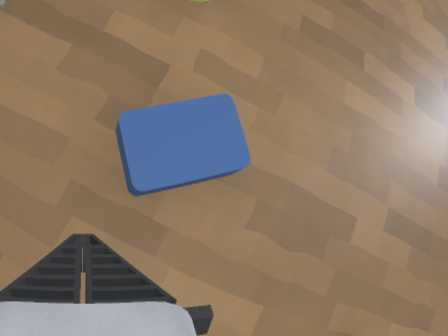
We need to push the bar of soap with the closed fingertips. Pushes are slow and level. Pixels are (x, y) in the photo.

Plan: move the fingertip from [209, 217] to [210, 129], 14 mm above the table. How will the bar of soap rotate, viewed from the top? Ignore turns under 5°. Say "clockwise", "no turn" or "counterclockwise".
counterclockwise

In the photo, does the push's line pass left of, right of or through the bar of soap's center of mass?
Right of it

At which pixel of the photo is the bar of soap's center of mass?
[182, 144]

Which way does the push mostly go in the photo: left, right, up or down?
up
